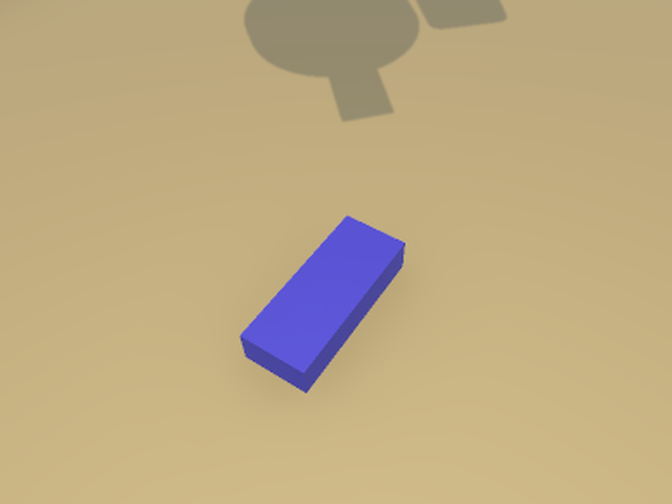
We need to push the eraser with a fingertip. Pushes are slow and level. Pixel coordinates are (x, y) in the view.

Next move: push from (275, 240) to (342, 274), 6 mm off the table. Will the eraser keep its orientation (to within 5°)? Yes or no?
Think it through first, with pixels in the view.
In the view, it goes mostly right.
The center of mass is at (328, 298).
The push's line passes above the center of mass.
Pushing right, above the center of mass, turns it clockwise.
Answer: No
